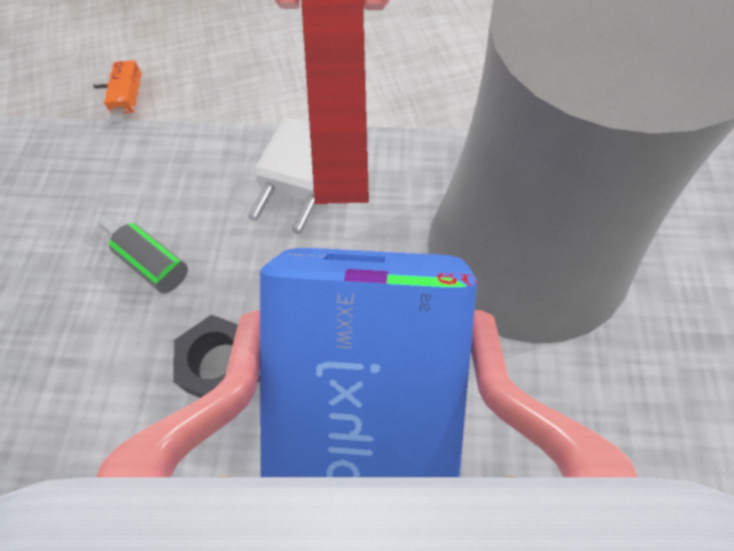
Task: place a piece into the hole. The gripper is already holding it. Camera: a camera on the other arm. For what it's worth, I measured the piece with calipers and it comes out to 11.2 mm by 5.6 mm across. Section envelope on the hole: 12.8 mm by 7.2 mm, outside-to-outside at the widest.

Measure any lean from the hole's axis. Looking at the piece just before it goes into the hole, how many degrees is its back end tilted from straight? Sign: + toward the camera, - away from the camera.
+9°

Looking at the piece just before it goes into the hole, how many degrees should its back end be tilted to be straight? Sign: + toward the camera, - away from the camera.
-9°

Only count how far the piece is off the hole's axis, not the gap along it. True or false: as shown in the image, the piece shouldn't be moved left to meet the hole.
True

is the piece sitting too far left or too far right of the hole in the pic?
too far left

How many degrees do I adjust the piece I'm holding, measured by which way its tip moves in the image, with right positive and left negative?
-4°

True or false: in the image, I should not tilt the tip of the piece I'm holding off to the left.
False
